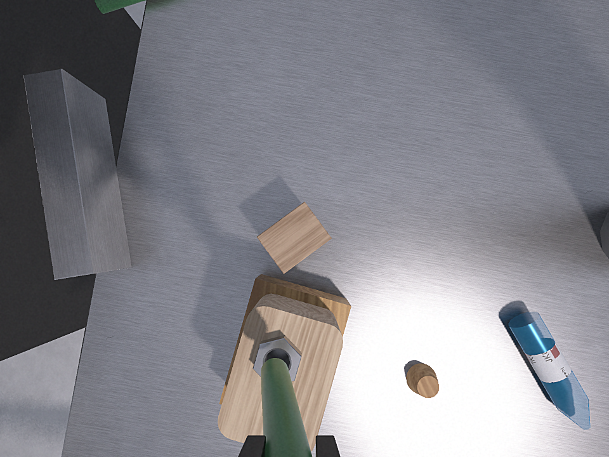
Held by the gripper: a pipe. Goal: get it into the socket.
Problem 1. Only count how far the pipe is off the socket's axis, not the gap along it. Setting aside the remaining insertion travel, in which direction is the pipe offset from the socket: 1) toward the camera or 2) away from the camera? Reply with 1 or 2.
1
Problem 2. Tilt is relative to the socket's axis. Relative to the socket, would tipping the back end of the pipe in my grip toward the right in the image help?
No
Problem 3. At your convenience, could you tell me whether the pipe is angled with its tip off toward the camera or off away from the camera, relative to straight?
Away
